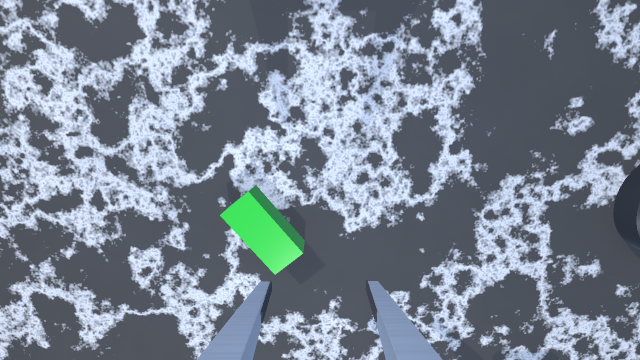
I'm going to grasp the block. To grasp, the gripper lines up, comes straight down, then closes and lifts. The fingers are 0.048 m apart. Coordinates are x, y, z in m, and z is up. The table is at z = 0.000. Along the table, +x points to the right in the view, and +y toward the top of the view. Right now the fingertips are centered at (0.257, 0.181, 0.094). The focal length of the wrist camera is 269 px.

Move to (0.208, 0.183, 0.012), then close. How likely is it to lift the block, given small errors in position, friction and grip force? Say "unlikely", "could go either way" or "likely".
could go either way

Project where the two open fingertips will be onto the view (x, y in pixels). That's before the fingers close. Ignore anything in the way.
(228, 224) and (288, 224)
